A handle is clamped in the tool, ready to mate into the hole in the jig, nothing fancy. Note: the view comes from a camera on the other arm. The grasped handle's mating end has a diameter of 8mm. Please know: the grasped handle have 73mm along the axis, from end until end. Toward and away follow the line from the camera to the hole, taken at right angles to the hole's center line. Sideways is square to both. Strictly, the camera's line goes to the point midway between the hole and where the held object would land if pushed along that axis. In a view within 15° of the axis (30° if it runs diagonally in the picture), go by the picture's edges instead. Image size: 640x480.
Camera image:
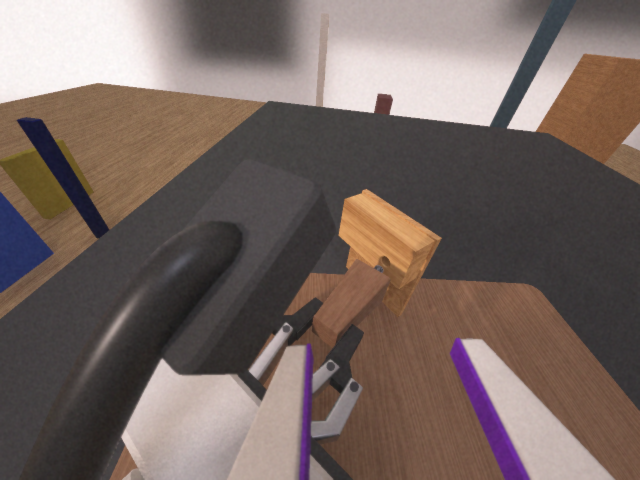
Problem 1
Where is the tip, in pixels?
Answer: [379, 268]
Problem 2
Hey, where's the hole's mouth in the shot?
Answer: [385, 261]
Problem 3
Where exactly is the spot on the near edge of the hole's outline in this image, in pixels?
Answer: [388, 259]
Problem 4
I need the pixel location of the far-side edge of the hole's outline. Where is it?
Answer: [382, 263]
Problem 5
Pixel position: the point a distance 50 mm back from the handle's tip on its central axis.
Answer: [344, 308]
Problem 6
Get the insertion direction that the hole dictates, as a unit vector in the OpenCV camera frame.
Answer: [0.81, -0.33, 0.48]
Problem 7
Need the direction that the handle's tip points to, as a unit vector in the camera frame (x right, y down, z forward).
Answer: [0.62, -0.47, 0.63]
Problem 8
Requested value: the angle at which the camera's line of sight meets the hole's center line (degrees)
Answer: 50 deg
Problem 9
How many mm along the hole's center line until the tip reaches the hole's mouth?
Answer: 11.6 mm
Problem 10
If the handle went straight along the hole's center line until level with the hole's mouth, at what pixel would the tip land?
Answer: [389, 263]
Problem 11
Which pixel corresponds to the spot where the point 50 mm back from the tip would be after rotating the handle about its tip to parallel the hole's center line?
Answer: [330, 296]
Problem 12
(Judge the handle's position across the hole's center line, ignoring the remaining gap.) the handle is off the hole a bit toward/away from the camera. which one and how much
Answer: toward, 3.0 mm
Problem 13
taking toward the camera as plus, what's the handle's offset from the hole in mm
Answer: +3.0 mm
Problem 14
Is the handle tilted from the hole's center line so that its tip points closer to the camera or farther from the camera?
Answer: farther
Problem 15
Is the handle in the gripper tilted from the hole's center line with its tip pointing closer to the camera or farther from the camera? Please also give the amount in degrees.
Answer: farther, 8 deg
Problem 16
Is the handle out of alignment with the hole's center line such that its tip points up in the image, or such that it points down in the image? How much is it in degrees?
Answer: up, 14 deg
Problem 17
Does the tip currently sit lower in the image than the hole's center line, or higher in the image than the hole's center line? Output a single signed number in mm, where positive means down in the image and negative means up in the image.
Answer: 2.8
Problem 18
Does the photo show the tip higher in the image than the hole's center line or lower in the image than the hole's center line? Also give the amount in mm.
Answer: lower, 2.8 mm
